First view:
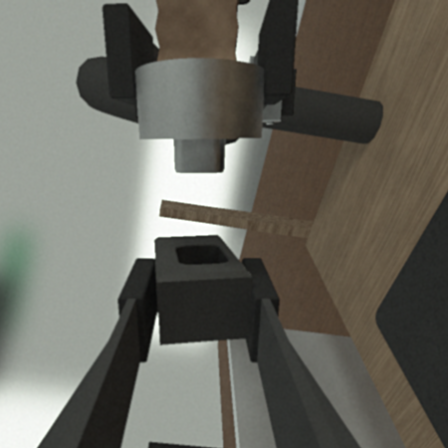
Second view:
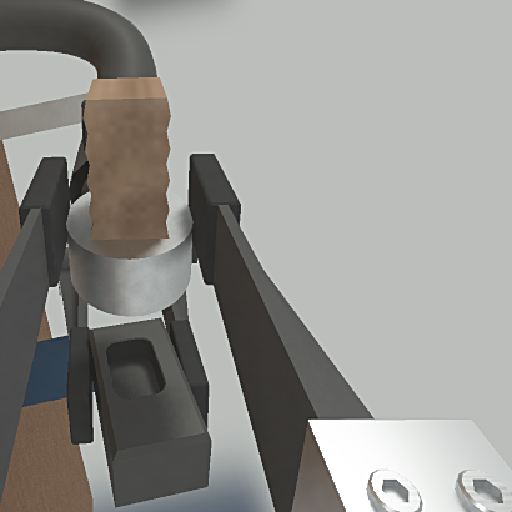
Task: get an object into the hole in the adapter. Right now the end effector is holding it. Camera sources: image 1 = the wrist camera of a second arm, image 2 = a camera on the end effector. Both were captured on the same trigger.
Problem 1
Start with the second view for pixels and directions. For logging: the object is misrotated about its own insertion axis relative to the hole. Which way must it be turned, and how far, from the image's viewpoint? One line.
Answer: counterclockwise 12 degrees

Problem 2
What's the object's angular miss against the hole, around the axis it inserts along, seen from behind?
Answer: 12 degrees clockwise

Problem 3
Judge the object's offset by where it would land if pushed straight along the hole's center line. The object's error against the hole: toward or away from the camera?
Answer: Away

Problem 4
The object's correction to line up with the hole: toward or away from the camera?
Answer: Toward

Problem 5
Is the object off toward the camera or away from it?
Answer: away

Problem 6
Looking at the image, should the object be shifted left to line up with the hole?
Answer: No

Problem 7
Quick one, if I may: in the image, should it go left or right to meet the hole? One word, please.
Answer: right
